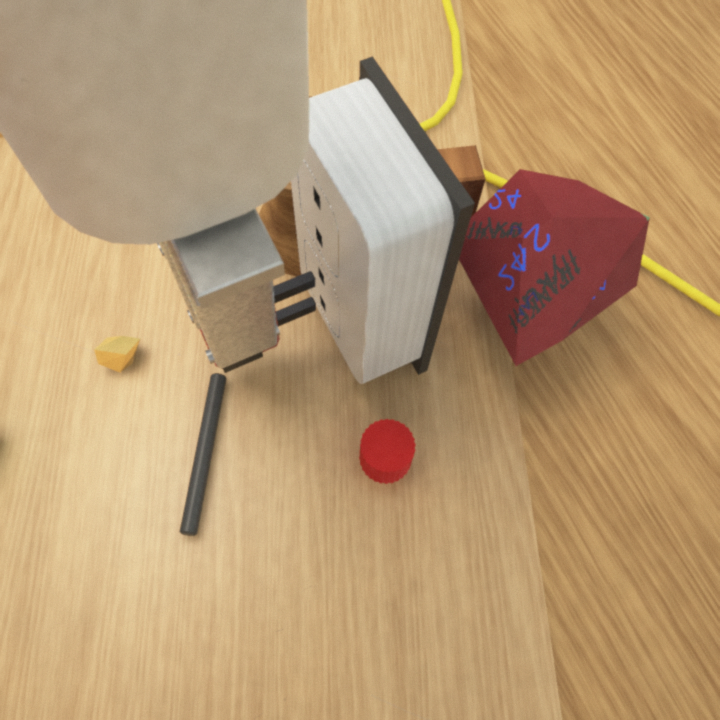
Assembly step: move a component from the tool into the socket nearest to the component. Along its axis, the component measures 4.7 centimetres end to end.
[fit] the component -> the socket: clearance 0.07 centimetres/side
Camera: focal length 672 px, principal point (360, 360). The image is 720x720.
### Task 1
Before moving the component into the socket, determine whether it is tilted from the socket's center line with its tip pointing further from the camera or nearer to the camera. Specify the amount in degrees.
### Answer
0 deg
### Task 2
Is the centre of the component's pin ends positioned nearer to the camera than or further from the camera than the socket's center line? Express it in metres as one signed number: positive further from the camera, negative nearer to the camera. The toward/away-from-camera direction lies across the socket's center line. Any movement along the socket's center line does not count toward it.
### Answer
-0.0066
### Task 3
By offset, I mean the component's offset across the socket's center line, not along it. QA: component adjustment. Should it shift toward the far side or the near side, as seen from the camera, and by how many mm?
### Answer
Far side, 6.6 mm
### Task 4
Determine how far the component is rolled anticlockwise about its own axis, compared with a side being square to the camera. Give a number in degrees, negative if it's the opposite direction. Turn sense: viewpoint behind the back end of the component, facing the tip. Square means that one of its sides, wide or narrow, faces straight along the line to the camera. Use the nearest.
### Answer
25
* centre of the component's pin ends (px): (314, 291)
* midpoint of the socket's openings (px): (322, 290)
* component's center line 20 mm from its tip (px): (268, 310)
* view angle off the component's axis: 79 deg
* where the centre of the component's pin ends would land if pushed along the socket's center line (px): (324, 287)
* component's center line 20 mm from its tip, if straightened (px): (268, 310)
